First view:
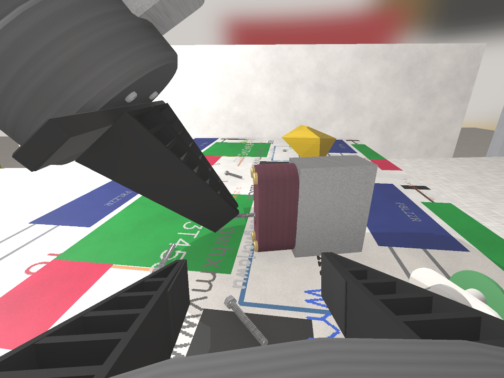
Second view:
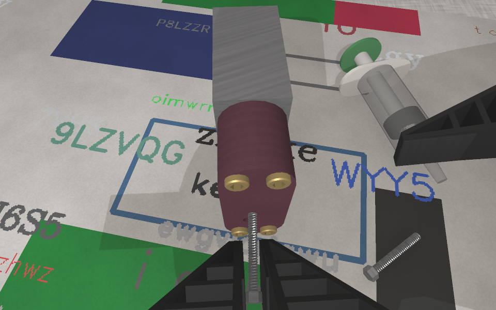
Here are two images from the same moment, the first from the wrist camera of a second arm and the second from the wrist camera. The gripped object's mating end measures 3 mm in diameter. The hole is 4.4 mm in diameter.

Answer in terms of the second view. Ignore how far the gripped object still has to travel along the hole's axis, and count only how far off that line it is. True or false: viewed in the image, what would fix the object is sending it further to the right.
False
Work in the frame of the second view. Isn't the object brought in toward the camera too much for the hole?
Yes
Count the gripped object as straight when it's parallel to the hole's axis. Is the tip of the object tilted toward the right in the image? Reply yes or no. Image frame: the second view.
yes
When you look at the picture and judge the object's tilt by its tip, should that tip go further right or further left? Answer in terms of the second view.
The tip should go further left.
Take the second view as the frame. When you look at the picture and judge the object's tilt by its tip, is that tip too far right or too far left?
The tip is too far right.
